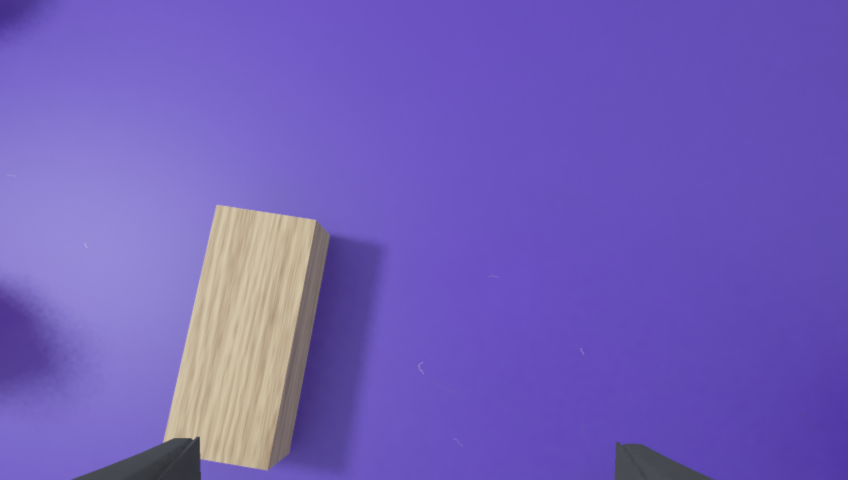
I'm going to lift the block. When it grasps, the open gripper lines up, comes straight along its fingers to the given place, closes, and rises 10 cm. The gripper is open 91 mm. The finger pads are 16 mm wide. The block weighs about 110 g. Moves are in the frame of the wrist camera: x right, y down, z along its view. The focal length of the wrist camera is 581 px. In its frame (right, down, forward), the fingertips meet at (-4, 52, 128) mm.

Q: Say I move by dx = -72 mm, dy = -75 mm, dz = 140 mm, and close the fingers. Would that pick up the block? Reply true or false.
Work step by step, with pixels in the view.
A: Open fingertips: (160, 189) and (357, 191)
Their height above the table: 28 mm
Way in: clear.
The fingers overlap it by 11 mm from their tips.
They meet a corner or a slope.
That's too steep for friction to hold.
Answer: false

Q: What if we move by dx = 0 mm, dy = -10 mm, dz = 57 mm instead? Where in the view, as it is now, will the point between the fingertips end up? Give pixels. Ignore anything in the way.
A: (411, 370)
